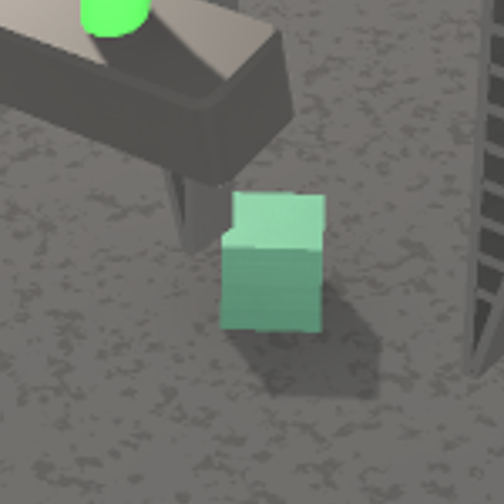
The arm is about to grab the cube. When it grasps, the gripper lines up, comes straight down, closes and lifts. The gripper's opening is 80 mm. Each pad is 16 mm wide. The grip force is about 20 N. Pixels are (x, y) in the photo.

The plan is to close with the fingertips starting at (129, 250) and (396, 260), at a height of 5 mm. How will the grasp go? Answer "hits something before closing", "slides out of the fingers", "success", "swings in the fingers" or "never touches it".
success
